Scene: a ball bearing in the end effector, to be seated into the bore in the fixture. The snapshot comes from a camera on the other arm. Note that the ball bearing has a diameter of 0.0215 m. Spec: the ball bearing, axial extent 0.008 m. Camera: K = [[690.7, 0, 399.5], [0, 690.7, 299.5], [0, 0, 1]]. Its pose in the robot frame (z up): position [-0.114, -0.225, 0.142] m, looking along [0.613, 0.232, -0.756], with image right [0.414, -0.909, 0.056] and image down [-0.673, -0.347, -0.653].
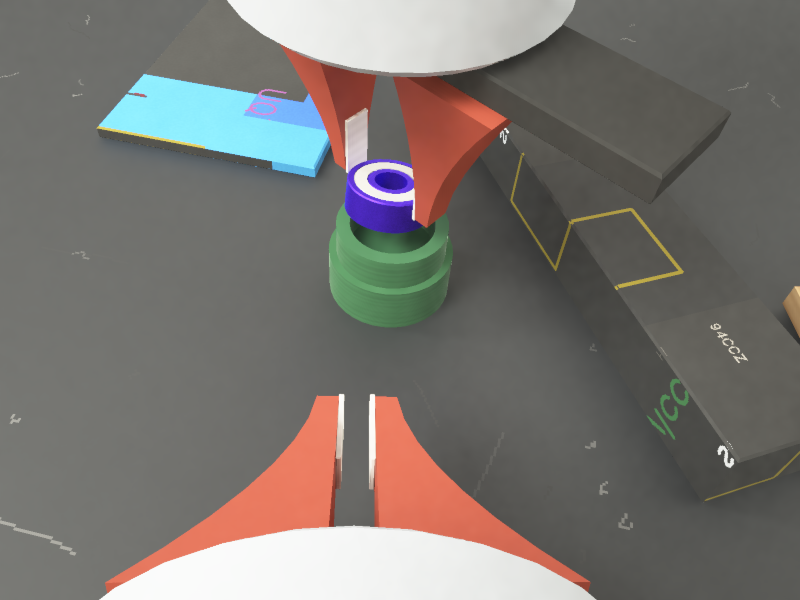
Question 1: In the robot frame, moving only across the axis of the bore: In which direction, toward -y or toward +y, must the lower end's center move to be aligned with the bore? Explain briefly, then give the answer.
Move to the right ≈ 1.6 mm, along [0.39, -0.92, 0.00]
Move further from the camera ≈ -1.2 mm, along [0.92, 0.39, 0.00]
y: 1.6 × -0.92 + -1.2 × 0.39 = -1.9 mm
Answer: -y

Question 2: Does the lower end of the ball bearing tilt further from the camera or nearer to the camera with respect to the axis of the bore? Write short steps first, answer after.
If it were straight, the ball bearing would be seen about 48° from end-on
It's seen about 57° from end-on
Its back end leans 57 - 48 = 9° further from the camera, so its lower end points nearer to the camera
Answer: Nearer

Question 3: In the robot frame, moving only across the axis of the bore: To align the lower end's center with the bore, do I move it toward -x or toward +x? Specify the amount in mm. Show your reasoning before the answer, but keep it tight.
Move to the right ≈ 1.6 mm, along [0.39, -0.92, 0.00]
Move further from the camera ≈ -1.2 mm, along [0.92, 0.39, 0.00]
x: 1.6 × 0.39 + -1.2 × 0.92 = -0.5 mm
Answer: -x, 0.5 mm

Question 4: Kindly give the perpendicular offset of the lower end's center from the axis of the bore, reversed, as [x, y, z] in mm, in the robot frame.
[-0.5, -2.0, 0.0]

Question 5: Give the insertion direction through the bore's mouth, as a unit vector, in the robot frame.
[0.00, 0.00, -1.00]

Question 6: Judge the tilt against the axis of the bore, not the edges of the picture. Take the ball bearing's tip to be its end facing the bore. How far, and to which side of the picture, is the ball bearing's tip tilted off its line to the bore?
4° to the left

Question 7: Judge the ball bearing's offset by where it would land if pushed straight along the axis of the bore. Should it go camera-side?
Yes.

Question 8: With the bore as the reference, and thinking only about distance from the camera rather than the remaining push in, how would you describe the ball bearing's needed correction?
Closer to the camera

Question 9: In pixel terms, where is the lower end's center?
(387, 208)

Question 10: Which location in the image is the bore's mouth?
(392, 222)

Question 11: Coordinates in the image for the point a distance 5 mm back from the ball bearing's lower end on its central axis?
(389, 191)

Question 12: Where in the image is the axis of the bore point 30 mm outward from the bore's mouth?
(399, 123)

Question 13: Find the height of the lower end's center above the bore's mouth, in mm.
3.7 mm

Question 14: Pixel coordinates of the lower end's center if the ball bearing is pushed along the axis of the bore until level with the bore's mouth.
(386, 219)

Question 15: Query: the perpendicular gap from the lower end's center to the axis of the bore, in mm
2.0 mm
